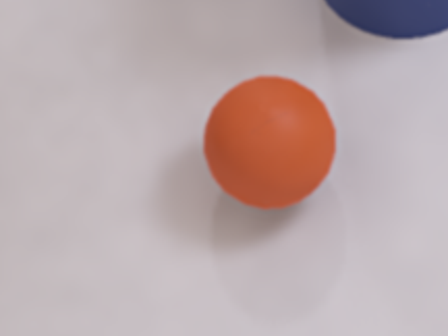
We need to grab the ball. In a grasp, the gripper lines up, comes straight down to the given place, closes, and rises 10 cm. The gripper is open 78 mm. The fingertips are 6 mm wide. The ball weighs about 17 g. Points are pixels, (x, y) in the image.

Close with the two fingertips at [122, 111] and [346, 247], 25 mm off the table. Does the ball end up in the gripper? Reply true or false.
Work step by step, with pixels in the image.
Way in: clear.
The fingers overlap it by 6 mm from their tips.
They only catch its edge, so the first finger pushes it aside.
Answer: false
